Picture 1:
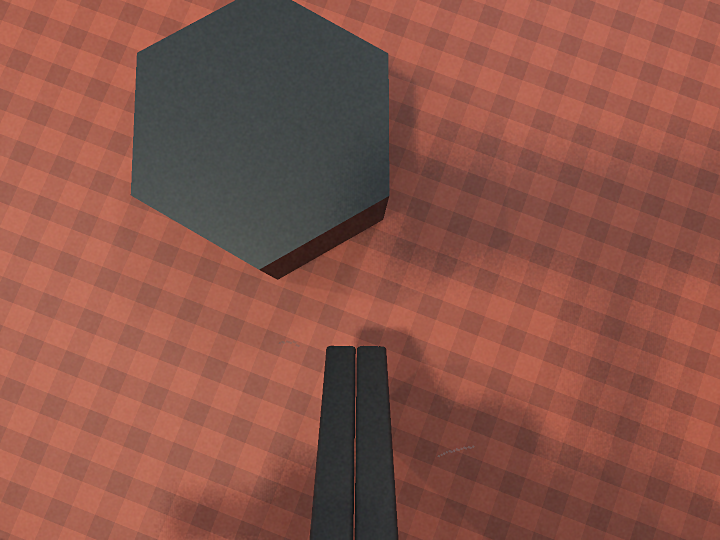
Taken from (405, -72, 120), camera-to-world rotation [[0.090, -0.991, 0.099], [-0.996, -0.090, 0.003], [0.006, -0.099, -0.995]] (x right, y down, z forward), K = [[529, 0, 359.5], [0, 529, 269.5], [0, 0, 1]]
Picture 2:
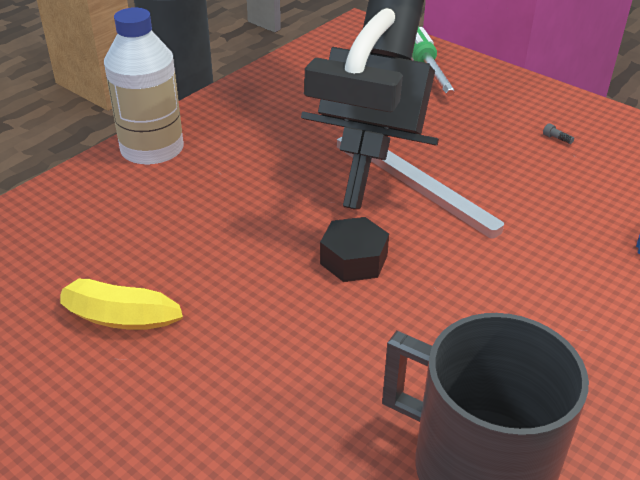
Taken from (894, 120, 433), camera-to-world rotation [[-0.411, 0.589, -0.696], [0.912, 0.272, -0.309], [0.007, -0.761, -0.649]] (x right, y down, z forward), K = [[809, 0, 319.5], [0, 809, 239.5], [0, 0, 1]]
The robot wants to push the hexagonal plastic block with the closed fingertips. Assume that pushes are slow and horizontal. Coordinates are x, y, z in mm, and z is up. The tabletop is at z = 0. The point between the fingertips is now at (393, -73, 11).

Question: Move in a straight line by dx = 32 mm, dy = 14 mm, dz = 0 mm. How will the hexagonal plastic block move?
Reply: It slides along with almost no turn.

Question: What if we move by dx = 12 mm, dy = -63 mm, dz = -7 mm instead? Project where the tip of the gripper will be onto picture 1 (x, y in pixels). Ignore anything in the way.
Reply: (652, 350)
